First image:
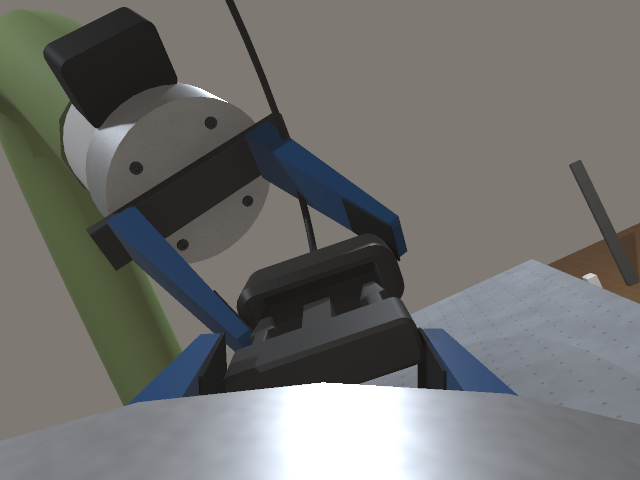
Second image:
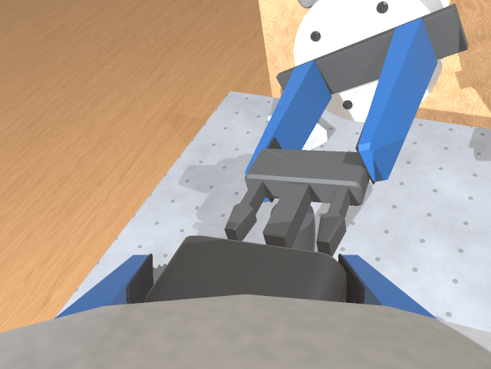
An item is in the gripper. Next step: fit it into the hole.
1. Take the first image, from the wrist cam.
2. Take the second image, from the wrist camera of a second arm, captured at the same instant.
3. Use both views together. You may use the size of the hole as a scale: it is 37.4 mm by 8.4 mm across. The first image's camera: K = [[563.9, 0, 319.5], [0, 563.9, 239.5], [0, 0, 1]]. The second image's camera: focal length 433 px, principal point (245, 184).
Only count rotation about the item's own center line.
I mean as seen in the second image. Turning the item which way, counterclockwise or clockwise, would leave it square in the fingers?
counterclockwise

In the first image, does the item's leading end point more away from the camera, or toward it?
away

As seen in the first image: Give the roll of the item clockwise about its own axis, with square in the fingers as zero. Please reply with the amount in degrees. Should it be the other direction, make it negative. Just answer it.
-18.1

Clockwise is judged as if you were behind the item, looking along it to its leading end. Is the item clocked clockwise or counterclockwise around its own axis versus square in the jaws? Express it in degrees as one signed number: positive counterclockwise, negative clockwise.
18.1

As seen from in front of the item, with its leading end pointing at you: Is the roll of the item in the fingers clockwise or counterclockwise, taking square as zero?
clockwise

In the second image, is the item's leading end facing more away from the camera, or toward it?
toward
